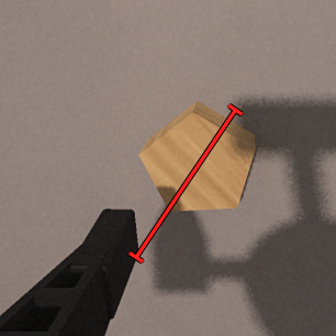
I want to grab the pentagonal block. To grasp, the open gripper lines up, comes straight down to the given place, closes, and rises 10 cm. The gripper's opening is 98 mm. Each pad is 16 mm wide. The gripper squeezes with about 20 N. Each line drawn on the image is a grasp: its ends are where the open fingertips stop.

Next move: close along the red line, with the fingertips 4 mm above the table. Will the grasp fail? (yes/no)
no
